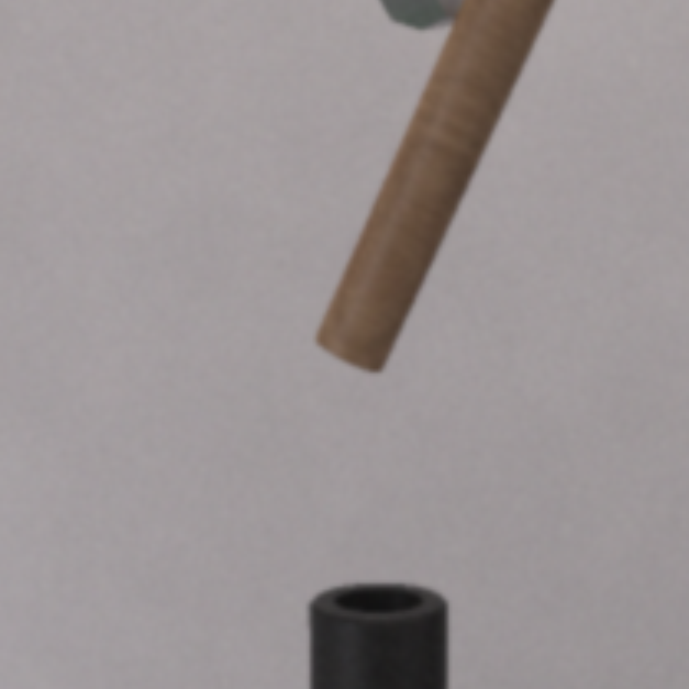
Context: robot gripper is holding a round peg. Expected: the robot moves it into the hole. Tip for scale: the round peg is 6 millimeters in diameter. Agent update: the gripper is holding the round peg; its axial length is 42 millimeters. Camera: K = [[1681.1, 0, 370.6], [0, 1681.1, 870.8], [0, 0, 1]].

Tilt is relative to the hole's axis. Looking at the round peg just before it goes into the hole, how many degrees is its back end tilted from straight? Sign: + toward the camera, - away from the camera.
+6°
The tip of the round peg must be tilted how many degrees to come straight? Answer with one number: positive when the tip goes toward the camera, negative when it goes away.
+6°
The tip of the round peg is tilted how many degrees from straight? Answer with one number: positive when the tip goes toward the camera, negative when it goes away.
-6°
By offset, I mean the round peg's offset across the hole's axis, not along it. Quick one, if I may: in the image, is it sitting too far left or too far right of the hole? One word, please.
left
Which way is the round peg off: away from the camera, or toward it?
toward
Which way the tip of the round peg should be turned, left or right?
It should be turned to the right.
